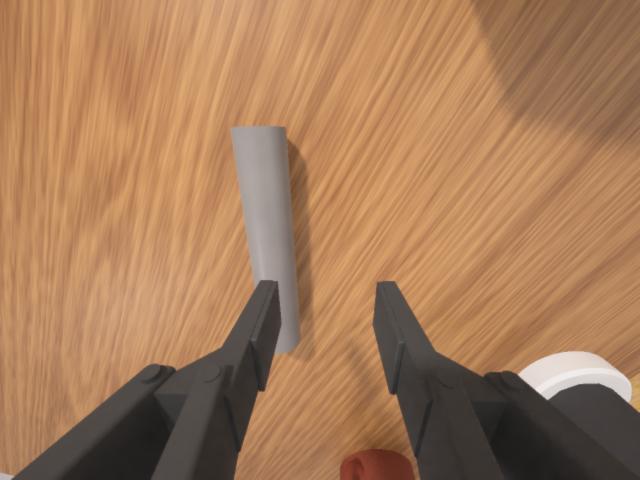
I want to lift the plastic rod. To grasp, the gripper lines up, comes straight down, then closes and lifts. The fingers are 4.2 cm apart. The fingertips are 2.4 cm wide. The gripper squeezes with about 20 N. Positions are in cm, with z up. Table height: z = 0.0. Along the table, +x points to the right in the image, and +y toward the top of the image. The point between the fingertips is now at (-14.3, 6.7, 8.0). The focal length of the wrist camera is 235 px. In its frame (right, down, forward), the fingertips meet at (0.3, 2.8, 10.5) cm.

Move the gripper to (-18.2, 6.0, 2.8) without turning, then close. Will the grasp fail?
Yes

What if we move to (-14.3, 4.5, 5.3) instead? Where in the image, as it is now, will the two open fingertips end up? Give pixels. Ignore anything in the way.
(291, 303) and (362, 304)

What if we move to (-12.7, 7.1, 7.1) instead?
(316, 284) and (406, 285)
